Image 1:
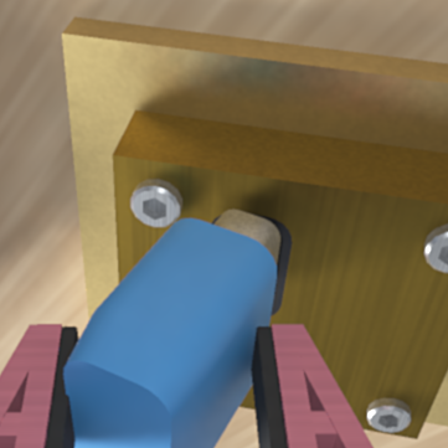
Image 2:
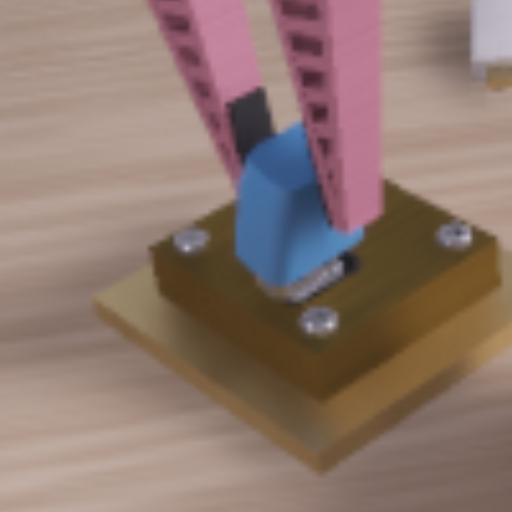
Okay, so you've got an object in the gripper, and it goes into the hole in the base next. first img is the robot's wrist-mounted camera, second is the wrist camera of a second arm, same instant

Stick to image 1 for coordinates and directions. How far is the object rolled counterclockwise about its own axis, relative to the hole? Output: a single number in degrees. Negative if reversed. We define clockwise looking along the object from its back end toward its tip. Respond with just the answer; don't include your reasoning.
0

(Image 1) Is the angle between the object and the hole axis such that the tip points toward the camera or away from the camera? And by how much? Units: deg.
0 deg

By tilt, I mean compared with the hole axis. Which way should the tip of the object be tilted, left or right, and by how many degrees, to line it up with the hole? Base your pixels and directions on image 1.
Left, 16 degrees

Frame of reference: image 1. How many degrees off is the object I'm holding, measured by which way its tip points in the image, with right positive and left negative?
16°

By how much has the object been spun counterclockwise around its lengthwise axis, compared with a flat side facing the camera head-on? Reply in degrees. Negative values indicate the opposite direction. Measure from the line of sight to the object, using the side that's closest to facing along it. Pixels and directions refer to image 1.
22

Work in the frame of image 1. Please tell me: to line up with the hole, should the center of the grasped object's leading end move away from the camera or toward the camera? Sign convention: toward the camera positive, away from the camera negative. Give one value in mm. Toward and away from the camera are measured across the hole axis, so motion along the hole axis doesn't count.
-3.2

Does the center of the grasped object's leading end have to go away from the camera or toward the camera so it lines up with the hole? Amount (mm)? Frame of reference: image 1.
Away, 3.2 mm

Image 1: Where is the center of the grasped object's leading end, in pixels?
(246, 262)

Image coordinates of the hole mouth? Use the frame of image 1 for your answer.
(246, 268)

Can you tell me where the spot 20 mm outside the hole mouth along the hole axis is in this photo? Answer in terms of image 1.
(219, 389)

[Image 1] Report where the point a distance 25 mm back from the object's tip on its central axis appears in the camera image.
(143, 403)

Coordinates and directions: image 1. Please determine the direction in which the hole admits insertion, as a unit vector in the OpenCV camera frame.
[0.19, -0.68, 0.70]

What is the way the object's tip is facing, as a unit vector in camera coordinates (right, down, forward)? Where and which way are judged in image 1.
[0.46, -0.59, 0.66]

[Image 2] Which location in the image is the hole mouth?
(312, 274)

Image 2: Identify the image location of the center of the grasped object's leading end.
(296, 271)

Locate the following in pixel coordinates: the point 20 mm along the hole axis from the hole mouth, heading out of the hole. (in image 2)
(300, 178)

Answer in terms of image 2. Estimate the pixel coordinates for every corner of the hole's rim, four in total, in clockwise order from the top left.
(264, 285), (330, 245), (361, 263), (294, 304)

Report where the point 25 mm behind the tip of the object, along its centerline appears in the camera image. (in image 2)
(306, 170)

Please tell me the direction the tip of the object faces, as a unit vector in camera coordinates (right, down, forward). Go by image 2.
[-0.11, 0.67, 0.74]

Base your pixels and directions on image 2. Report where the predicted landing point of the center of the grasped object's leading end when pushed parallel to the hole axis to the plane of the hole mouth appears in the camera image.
(298, 282)

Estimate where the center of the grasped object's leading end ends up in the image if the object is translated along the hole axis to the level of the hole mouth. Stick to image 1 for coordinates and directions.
(249, 249)

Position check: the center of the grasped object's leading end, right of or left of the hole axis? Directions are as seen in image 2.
Left

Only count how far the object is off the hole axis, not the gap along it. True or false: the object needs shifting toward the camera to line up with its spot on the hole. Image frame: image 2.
False
